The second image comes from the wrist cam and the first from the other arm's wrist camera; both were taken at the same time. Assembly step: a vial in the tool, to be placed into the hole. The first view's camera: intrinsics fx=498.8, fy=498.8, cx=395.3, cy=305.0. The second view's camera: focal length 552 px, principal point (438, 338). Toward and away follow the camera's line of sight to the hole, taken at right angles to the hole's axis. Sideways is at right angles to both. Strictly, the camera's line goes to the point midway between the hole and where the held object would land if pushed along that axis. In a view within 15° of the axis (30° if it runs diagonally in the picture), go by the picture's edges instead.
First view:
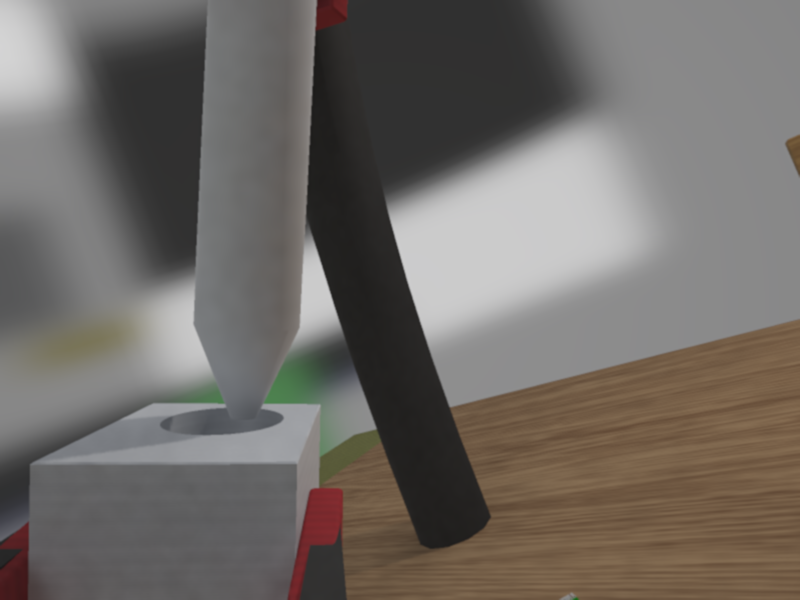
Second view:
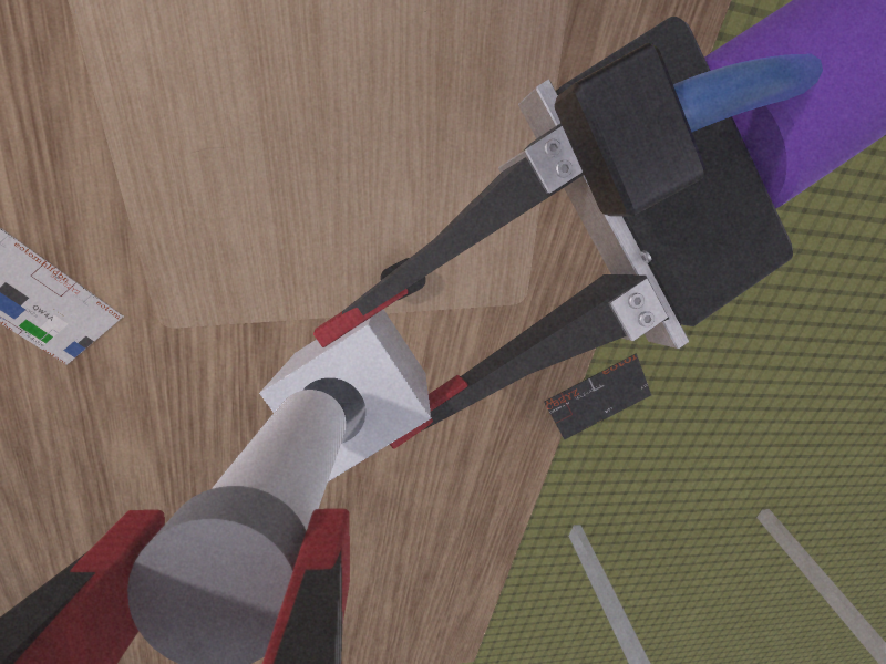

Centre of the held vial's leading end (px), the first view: (243, 416)
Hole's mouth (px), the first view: (224, 419)
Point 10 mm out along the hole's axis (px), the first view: (225, 370)
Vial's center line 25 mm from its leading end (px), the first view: (249, 296)
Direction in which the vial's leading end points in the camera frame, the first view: [-0.05, 1.00, 0.02]
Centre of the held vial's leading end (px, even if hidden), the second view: (320, 405)
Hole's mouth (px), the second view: (330, 411)
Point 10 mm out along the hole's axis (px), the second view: (326, 422)
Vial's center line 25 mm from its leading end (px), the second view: (307, 429)
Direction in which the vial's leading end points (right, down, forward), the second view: [-0.05, -0.16, 0.99]
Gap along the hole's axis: 0 mm
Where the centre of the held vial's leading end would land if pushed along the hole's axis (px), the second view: (320, 405)
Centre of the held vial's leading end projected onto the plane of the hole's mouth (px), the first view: (243, 418)
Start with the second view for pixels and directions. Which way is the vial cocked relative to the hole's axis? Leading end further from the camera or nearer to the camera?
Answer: Further
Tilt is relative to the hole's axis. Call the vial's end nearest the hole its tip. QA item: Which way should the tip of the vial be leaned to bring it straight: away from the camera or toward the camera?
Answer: The tip should be leaned 2° toward the camera.
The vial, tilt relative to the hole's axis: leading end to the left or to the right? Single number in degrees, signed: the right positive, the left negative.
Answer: +1
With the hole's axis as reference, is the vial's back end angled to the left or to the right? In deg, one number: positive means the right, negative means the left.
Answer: -1
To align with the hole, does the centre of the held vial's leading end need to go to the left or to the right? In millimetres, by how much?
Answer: 4 mm right
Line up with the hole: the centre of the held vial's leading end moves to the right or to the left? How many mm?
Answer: 4 mm right
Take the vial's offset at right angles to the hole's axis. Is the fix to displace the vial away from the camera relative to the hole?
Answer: Yes
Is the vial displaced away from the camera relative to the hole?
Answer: No
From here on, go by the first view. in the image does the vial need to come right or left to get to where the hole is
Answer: left
